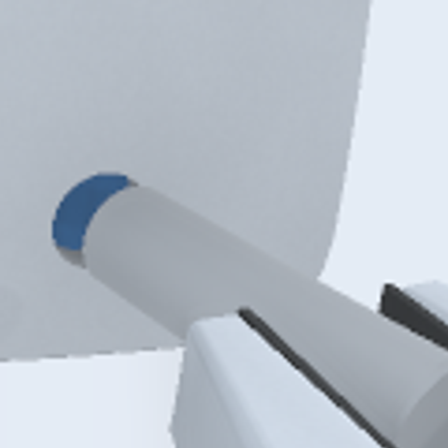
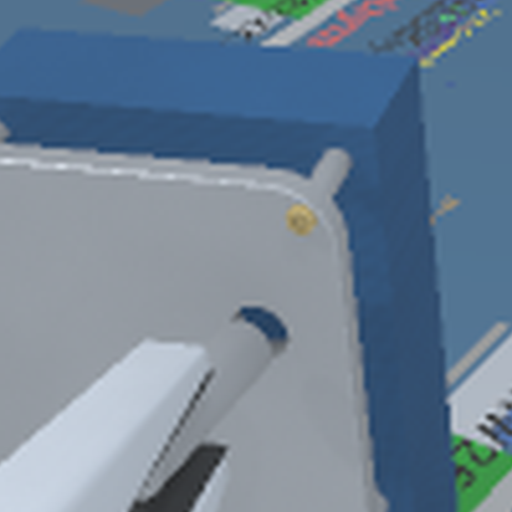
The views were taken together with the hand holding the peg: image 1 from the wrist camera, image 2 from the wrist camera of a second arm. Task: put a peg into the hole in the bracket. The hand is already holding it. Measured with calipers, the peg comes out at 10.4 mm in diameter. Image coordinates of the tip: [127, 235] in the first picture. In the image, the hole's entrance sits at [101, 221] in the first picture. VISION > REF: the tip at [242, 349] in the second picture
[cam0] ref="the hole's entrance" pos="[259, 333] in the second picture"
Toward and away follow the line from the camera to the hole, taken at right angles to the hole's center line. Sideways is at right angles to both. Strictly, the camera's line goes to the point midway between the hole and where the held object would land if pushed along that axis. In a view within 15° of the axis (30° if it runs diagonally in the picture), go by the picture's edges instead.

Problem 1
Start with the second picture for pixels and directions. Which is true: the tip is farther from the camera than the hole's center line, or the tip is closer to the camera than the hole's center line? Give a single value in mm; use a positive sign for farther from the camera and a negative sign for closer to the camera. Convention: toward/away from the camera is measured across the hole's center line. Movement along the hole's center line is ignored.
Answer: 0

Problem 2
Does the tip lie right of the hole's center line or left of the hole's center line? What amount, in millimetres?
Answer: 1 mm left

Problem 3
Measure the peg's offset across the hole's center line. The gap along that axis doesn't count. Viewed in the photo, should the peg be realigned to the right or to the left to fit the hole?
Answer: Right

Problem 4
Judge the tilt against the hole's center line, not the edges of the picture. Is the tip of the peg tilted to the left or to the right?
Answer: The tip is tilted to the right.

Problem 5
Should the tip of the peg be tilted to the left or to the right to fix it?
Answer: The tip should be tilted to the left.

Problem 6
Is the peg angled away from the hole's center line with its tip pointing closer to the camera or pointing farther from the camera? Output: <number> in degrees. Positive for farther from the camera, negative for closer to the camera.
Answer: 11
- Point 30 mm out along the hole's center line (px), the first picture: [225, 354]
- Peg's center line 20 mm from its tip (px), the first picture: [254, 315]
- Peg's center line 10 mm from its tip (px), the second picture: [218, 374]
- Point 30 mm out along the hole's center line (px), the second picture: [189, 447]
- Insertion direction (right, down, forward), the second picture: [0.29, -0.38, 0.88]
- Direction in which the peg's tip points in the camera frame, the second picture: [0.30, -0.16, 0.94]
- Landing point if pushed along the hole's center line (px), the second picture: [254, 329]
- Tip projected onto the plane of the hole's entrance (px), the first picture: [107, 214]

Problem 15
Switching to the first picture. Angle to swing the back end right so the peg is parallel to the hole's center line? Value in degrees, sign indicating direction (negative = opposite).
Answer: -9

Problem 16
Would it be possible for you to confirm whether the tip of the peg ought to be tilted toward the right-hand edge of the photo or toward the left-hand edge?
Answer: It ought to be tilted toward the right-hand edge.
